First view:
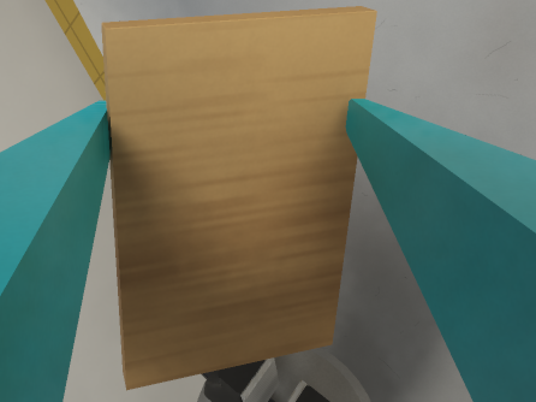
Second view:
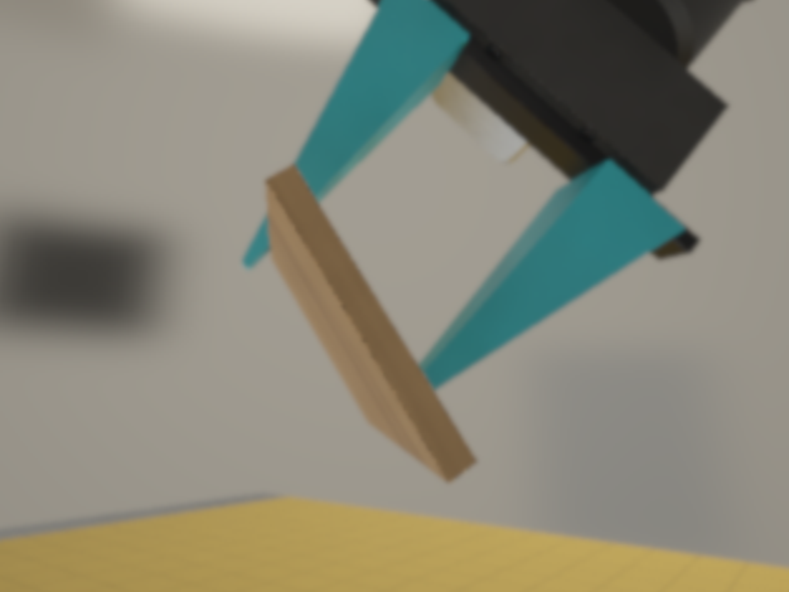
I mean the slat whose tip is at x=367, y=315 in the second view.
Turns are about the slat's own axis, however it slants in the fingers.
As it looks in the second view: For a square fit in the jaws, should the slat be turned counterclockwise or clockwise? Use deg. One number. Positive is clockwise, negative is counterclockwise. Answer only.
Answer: -15

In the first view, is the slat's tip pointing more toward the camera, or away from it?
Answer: Away

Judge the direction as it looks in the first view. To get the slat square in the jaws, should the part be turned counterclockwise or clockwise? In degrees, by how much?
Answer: Clockwise, 15°

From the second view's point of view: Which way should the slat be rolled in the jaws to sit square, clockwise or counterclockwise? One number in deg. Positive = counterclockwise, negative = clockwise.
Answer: 15
